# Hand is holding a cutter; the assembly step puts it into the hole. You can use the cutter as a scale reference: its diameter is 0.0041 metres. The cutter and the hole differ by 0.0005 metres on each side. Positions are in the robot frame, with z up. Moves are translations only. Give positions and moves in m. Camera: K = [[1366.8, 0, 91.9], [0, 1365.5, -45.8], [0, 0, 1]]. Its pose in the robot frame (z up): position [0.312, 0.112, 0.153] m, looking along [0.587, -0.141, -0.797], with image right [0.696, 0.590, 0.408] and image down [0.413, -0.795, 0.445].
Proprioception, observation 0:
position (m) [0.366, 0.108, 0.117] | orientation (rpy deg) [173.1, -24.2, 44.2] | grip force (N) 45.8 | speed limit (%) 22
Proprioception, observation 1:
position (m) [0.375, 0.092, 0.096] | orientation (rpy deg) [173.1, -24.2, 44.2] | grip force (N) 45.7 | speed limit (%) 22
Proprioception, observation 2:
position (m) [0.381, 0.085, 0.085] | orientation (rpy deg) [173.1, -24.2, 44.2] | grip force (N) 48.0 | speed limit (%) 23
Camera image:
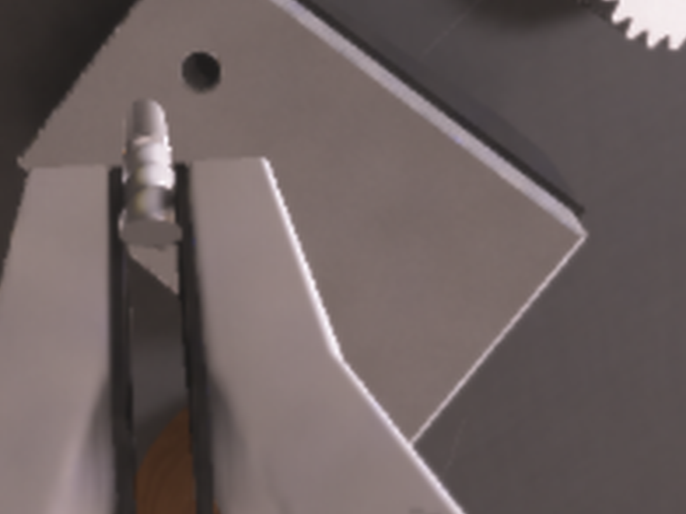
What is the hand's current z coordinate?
0.085 m
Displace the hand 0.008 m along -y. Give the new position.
[0.381, 0.077, 0.085]
